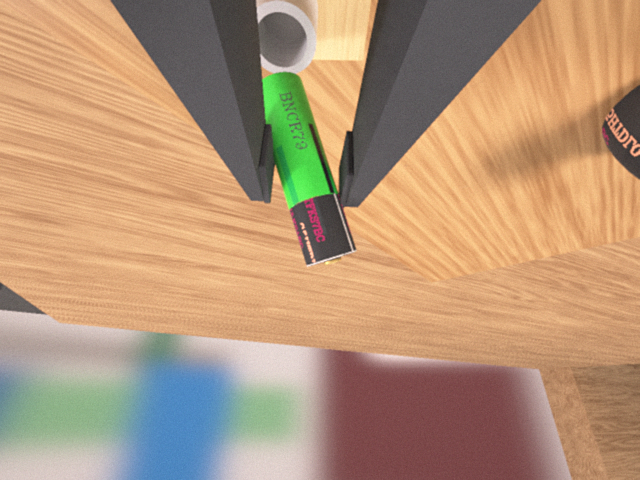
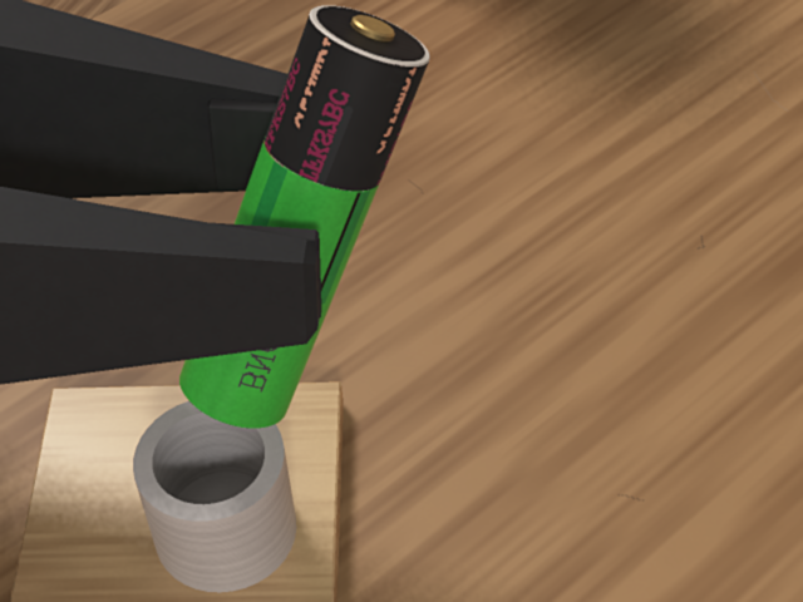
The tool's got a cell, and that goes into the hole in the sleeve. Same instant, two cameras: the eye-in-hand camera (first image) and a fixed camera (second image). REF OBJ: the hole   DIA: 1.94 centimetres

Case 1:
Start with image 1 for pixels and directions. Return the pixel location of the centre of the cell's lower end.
(278, 88)

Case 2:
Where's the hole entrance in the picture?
(281, 41)

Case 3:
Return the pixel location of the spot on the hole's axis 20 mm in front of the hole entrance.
(276, 74)

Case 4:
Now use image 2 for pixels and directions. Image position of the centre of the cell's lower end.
(233, 394)

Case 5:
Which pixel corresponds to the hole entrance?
(208, 456)

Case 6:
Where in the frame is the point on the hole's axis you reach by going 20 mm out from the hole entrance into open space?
(191, 385)

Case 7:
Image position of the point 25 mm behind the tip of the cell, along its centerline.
(282, 266)

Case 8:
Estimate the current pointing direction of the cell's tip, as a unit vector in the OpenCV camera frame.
[-0.35, 0.82, 0.45]

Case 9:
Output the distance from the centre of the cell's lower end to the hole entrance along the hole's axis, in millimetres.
17.8

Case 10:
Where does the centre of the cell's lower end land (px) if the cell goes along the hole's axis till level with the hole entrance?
(245, 458)

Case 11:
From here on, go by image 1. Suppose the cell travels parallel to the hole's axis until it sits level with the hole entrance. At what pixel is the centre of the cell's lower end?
(282, 59)

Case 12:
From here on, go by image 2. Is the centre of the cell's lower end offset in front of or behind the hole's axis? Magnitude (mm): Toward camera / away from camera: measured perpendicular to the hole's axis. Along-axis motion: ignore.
2.1 mm in front

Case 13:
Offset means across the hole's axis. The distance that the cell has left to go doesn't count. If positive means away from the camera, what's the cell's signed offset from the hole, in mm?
-2.1 mm

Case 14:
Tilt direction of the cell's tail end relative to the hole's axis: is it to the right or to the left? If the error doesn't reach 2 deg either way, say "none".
Right

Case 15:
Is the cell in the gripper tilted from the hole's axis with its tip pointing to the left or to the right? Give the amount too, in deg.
27 deg left

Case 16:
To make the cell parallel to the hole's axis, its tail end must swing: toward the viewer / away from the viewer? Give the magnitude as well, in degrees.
14 deg toward

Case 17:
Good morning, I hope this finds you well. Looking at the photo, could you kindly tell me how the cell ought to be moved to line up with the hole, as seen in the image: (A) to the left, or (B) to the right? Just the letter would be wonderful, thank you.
A

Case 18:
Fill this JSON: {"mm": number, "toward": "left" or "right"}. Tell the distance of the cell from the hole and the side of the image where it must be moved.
{"mm": 6.1, "toward": "left"}
